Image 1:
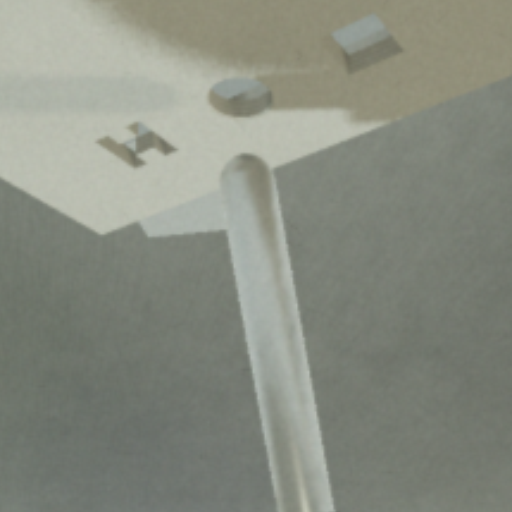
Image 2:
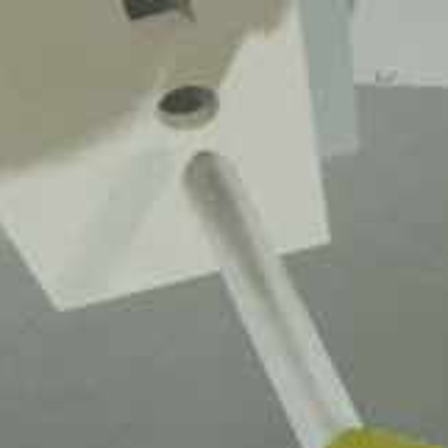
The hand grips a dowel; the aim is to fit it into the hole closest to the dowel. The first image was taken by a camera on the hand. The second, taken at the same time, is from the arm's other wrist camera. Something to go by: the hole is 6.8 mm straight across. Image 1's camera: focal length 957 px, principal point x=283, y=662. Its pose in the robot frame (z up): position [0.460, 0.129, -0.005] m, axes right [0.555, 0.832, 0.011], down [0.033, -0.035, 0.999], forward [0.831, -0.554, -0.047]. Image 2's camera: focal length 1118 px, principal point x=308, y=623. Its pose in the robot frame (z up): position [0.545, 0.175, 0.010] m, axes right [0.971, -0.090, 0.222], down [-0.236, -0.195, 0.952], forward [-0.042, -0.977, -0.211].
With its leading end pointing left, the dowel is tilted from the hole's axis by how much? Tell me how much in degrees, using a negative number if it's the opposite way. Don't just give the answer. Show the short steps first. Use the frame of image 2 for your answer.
Leading end at x=199, y=159
30 mm back along its center line: x=310, y=391
If it were straight, that would be at x=260, y=420
The difference has a component of 54.6 px right
At about 10.17 px/mm, that's 54.6 / 10.17 = 5.4 mm
Its rear end leans asin(5.4 / 30) = 10° that way, so its leading end points left
So: +10
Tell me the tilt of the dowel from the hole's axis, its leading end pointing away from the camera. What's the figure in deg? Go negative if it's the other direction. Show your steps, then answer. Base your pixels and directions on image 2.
If it were straight, the dowel would be seen about 55° from end-on
It's seen about 50° from end-on
Its rear end leans 55 - 50 = 5° closer to the camera, so its leading end points farther from the camera
So: +5
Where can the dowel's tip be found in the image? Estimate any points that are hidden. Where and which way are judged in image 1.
x=242, y=156
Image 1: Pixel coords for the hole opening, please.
x=240, y=99
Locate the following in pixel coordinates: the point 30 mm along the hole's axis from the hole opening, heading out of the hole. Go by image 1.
x=242, y=377
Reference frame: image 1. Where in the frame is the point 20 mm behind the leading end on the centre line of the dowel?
x=276, y=345
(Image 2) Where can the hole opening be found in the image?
x=188, y=109
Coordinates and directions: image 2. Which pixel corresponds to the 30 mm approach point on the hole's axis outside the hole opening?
x=247, y=364
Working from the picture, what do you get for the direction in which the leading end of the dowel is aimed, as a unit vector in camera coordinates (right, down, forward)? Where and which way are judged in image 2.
[-0.39, -0.87, 0.30]
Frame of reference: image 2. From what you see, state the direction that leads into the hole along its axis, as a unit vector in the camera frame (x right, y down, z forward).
[-0.22, -0.95, 0.21]
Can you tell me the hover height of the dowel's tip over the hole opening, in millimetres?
6.3
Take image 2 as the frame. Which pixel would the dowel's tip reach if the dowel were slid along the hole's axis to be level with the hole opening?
x=187, y=108
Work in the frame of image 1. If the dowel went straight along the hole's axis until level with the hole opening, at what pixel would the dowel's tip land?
x=241, y=98
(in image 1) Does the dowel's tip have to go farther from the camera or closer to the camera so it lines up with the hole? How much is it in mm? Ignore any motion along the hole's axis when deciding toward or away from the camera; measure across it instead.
0.2 mm farther
